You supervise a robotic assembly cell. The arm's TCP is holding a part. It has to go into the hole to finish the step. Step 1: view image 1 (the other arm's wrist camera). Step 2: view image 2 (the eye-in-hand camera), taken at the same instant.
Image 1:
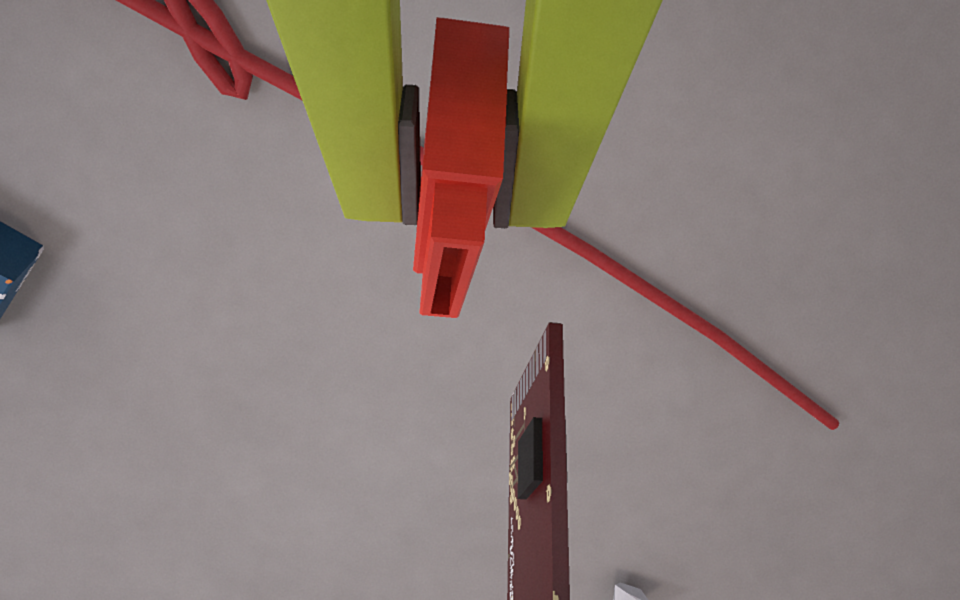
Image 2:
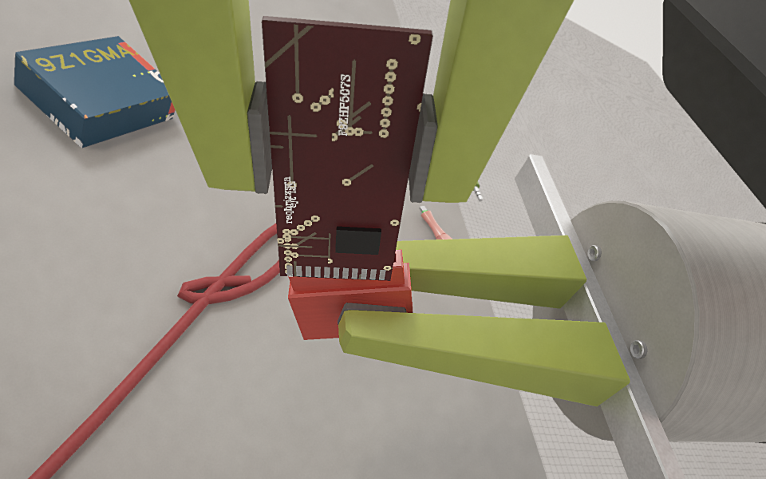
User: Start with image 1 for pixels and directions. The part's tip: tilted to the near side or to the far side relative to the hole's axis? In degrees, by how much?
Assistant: 11° to the far side
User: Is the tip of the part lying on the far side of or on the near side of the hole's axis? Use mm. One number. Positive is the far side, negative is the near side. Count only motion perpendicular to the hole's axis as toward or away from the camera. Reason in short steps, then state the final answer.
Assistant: Image 1: tip at (533, 364), hole at (446, 285)
Image 2: tip at (335, 276), hole at (345, 261)
Let g be the gap along the axis, d the offset away from image 1's camera, and s the offset to the right in image 1
s ≈ 11.5 mm
In image 1 it looks 9.2 mm out along the axis: 0.94 g + 0.34 d - 0.02 s = 9.2
In image 2 it looks -2.7 mm across the axis (right is positive): -1.0 d - 0.07 s = -2.7
Solving: g = 9.3 mm, d = 1.9 mm
Final answer: 1.9
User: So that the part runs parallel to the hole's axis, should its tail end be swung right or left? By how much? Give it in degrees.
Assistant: 1° left
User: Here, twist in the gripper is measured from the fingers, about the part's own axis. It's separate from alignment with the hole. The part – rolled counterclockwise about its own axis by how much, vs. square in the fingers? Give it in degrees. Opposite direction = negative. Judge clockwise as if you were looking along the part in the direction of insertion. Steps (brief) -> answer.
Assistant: Across its tip, its midline runs from (527, 364) to (539, 365)
Square in the fingers, that would run from (527, 364) to (539, 365)
So it's rolled about 0°
Final answer: 0
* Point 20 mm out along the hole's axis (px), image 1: (435, 443)
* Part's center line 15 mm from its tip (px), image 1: (533, 483)
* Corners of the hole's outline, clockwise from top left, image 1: (443, 246), (468, 249), (449, 315), (430, 313)
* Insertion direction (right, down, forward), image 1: [0.05, -0.95, 0.32]
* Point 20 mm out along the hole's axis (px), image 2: (332, 204)
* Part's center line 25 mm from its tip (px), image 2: (340, 192)
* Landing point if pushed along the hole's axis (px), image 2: (341, 300)
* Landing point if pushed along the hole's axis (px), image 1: (535, 295)
